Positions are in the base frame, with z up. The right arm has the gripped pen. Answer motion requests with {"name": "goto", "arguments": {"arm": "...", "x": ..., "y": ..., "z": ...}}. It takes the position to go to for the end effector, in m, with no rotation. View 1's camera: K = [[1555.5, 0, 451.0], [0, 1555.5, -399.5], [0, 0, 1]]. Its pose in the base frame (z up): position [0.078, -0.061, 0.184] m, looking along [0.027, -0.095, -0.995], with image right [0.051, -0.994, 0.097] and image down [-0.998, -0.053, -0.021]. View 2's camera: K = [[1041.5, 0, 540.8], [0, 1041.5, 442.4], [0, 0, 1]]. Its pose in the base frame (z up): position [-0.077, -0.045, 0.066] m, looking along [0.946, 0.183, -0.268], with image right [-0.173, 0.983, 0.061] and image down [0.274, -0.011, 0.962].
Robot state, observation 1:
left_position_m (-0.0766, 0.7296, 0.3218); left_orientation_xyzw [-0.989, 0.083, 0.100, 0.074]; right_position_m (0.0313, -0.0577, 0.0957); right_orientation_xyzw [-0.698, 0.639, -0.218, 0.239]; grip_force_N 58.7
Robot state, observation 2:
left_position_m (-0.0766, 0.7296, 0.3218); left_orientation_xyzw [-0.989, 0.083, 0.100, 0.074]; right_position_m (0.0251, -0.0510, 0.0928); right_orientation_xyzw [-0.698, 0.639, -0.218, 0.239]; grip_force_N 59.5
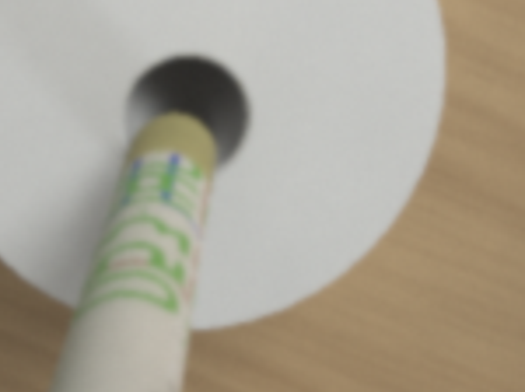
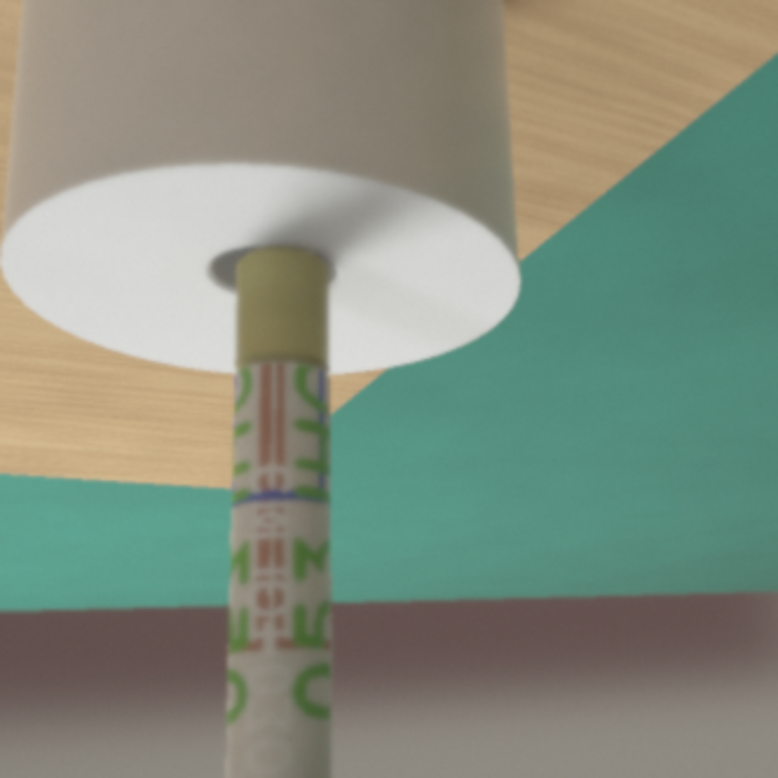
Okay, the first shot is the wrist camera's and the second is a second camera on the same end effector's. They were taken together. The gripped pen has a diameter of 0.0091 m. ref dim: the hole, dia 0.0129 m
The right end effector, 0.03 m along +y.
{"name": "goto", "arguments": {"arm": "right", "x": 0.0251, "y": -0.0210, "z": 0.0928}}
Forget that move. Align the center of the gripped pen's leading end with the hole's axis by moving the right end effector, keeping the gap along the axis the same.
{"name": "goto", "arguments": {"arm": "right", "x": 0.0289, "y": -0.0521, "z": 0.0928}}
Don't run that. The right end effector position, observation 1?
(0.0313, -0.0577, 0.0957)
